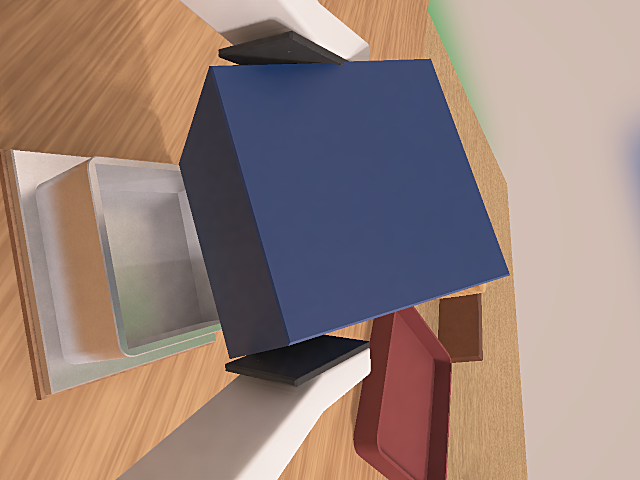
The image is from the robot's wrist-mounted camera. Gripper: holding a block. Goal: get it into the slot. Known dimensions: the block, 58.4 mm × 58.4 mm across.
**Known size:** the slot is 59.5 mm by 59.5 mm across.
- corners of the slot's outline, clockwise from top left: [94, 163], [224, 174], [252, 314], [128, 349]
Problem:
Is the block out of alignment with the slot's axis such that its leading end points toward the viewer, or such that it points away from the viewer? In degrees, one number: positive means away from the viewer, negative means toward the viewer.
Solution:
+31
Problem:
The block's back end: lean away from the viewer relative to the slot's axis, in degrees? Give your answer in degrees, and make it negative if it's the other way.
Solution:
-31
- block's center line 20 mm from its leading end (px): [319, 219]
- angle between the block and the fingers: 58 deg
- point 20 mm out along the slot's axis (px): [223, 237]
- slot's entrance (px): [183, 248]
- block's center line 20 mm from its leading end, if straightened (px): [350, 224]
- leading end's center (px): [295, 239]
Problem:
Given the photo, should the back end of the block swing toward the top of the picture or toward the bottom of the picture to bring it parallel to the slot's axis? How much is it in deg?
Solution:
11 deg down
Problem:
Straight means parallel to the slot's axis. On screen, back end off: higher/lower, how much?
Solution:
Higher, 11°
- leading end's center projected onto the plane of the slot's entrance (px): [188, 267]
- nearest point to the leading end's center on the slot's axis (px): [290, 217]
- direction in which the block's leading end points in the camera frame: [-0.39, 0.27, 0.88]
